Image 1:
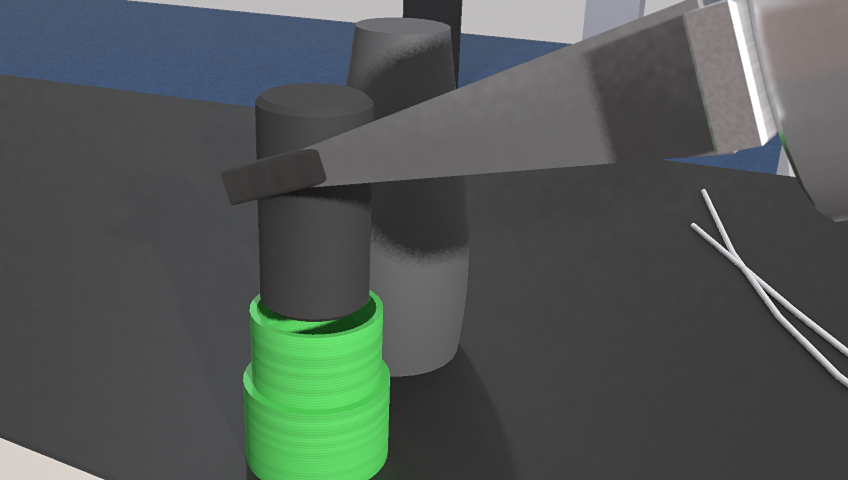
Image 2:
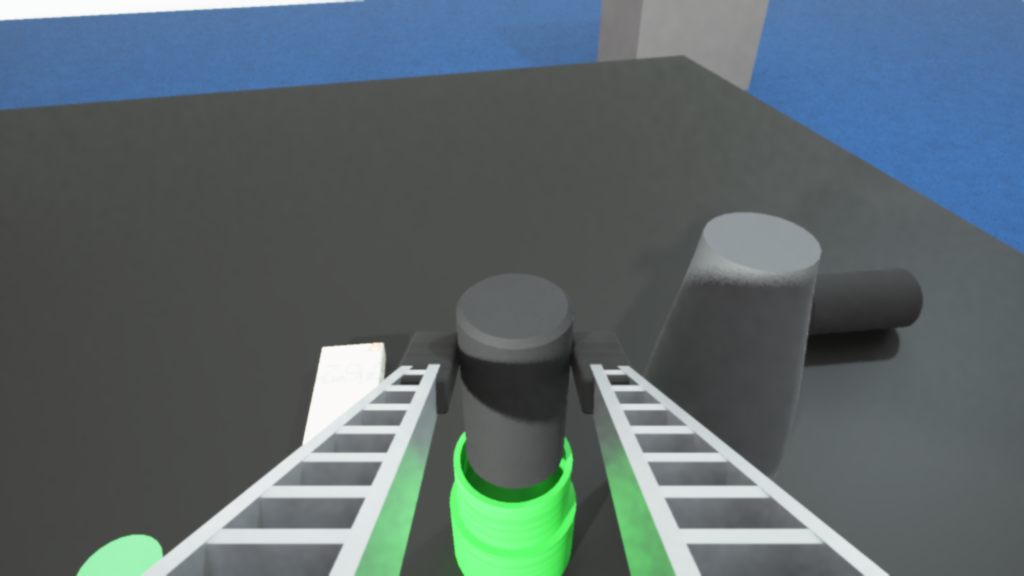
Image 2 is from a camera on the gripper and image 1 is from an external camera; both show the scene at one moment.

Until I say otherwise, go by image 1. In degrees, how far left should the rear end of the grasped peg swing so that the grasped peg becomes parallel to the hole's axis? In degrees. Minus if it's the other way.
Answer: 0

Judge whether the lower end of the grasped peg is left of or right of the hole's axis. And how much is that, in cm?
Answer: Left, 0.04 cm

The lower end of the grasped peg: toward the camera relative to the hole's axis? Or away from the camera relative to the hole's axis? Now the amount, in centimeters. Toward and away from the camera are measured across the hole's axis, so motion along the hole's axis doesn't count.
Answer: Away, 0.10 cm
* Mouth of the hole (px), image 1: [316, 306]
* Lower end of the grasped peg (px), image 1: [315, 299]
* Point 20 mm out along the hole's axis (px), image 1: [316, 224]
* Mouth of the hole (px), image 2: [513, 456]
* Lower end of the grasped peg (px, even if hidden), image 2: [515, 450]
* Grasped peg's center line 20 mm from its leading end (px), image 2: [515, 395]
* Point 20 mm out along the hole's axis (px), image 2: [512, 401]
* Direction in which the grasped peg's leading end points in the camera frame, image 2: [0.00, 0.80, 0.60]
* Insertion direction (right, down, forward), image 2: [0.00, 0.80, 0.60]
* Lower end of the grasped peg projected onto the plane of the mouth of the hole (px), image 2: [515, 453]
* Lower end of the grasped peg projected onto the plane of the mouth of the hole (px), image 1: [315, 304]

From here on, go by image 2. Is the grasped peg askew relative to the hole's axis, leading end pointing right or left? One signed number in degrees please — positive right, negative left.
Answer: 0
